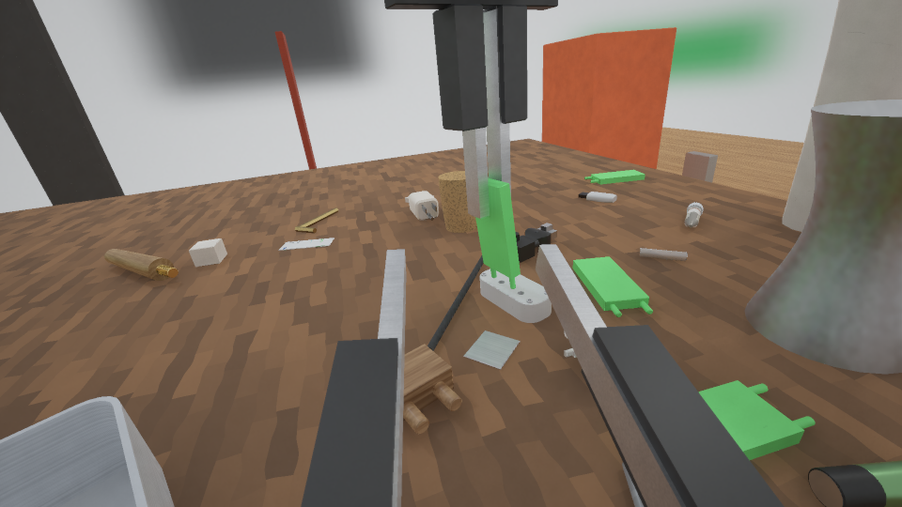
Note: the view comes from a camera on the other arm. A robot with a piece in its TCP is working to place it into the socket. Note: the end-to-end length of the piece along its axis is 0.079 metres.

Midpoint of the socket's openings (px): [511, 287]
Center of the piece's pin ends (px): [503, 282]
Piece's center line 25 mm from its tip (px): [499, 253]
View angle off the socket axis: 59 degrees
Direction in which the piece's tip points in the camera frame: [0.19, 0.85, 0.48]
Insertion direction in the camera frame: [0.09, 0.90, 0.42]
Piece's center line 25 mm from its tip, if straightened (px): [502, 251]
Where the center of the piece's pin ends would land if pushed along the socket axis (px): [503, 287]

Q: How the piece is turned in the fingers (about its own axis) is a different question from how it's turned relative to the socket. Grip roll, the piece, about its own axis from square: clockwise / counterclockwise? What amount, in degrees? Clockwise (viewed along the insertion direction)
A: 0 degrees

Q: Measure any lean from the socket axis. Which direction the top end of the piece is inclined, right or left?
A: It is inclined to the left.

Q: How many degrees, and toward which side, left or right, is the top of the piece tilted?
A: 5 degrees, left

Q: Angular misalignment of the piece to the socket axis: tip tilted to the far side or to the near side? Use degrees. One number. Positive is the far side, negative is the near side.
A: +5
